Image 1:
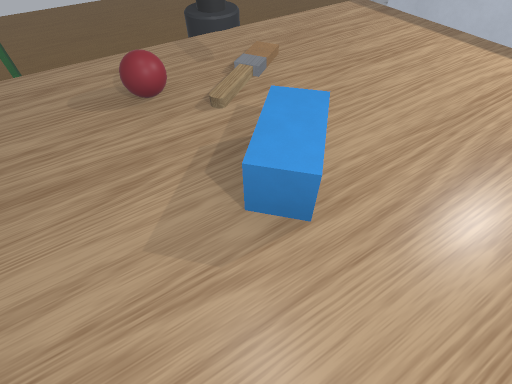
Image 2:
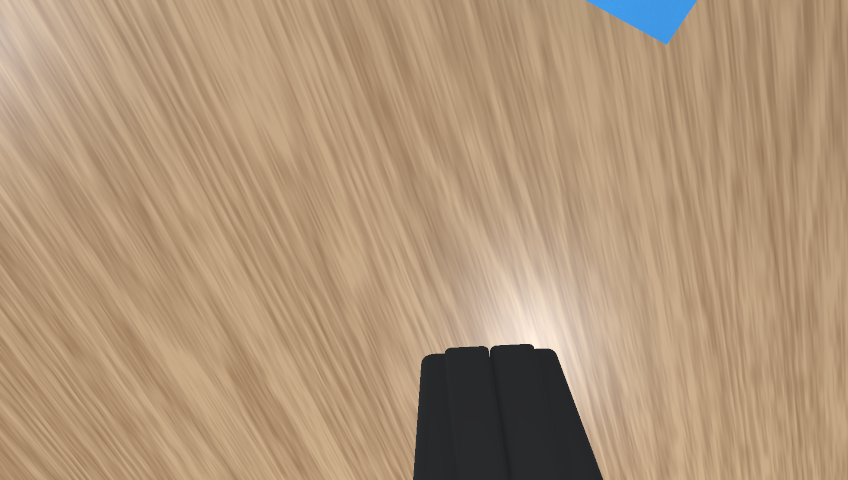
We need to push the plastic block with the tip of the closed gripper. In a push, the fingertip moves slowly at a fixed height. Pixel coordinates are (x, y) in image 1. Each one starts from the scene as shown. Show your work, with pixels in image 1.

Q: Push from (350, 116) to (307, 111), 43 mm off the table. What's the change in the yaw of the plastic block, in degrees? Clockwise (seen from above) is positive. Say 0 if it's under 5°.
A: Center of mass: (289, 148)
Looking along the push, its line passes 24 mm right of the center of mass.
Pushing on the right turns it counterclockwise.
Answer: -22

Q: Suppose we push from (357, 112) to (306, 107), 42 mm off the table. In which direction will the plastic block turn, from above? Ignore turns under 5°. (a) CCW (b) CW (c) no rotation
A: Center of mass: (289, 148)
Looking along the push, its line passes 31 mm right of the center of mass.
Pushing on the right turns it counterclockwise.
Answer: a

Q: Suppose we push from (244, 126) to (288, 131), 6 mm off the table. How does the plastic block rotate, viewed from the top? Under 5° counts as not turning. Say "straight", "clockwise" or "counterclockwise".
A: Center of mass: (289, 148)
Looking along the push, its line passes 44 mm left of the center of mass.
Pushing on the left turns it clockwise.
Answer: clockwise

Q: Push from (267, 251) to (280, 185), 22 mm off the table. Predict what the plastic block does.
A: Center of mass: (289, 148)
Looking along the push, its line passes 1 mm left of the center of mass.
That leaves almost no lever to turn it.
Answer: It slides along with almost no turn.

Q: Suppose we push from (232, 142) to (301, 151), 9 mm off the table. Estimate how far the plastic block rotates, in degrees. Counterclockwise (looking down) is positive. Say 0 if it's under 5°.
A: Center of mass: (289, 148)
Looking along the push, its line passes 15 mm left of the center of mass.
Pushing on the left turns it clockwise.
Answer: -33
